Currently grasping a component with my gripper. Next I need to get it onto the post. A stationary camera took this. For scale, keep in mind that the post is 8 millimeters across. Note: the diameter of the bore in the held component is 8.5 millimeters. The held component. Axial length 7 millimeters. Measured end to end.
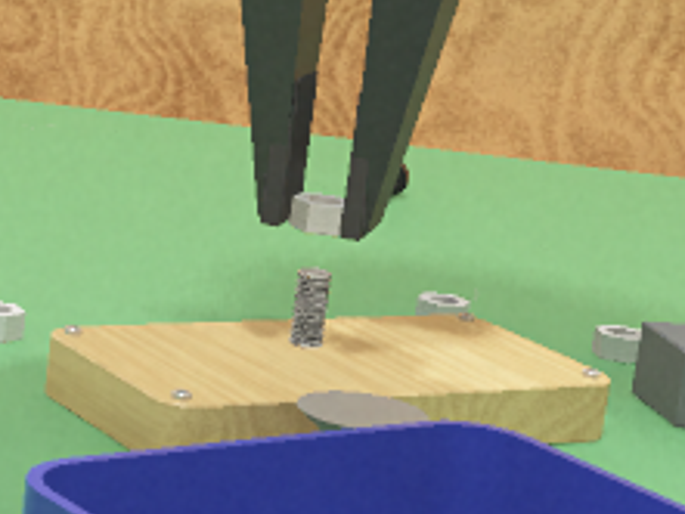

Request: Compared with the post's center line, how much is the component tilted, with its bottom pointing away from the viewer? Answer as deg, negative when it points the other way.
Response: 0
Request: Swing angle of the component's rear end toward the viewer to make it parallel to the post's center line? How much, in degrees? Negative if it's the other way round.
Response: 0
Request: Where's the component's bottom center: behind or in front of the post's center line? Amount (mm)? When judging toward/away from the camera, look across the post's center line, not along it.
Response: Can't tell exactly from this view: probably between 3.0 mm in front and 11.0 mm behind. I'd look again from closer, or from another side.
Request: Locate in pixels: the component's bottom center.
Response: [320, 229]
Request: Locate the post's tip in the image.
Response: [315, 271]
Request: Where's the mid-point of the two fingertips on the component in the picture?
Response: [319, 225]
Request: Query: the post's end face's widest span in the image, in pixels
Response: 34 px
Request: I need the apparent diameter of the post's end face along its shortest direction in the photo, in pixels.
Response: 7 px
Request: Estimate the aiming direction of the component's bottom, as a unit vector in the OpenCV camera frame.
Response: [-0.13, 0.97, 0.21]
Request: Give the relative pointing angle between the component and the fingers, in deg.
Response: 0°
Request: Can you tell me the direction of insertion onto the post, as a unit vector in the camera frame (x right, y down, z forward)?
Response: [-0.12, 0.97, 0.20]
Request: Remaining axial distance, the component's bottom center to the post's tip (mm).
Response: 10.0 mm
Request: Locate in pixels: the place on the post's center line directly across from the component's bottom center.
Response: [320, 229]
